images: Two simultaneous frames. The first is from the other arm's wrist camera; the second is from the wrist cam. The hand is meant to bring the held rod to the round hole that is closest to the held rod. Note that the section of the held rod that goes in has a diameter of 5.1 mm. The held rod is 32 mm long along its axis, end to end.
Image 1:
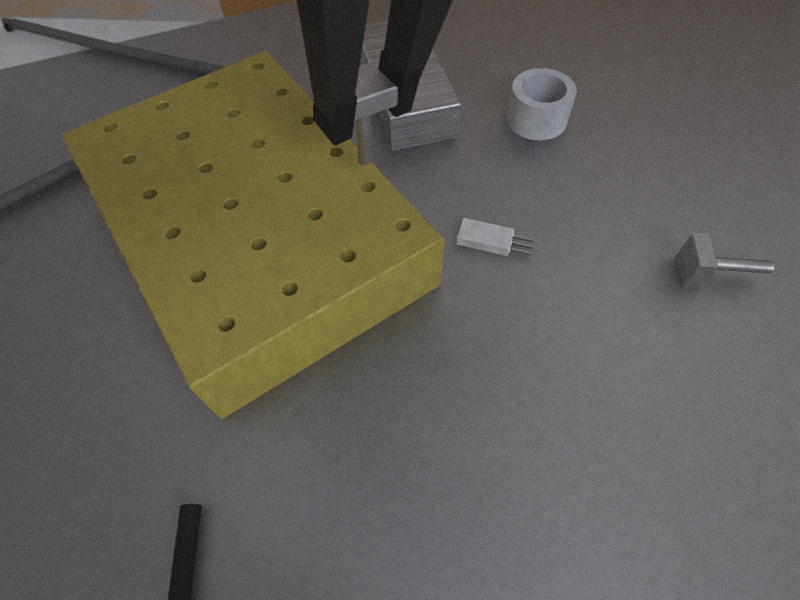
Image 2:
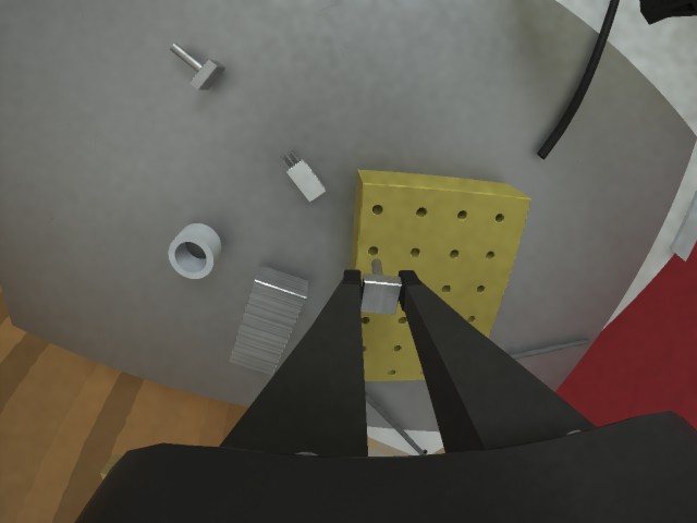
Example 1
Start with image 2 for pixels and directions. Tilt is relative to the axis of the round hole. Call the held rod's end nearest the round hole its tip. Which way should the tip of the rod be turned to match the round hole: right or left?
Left
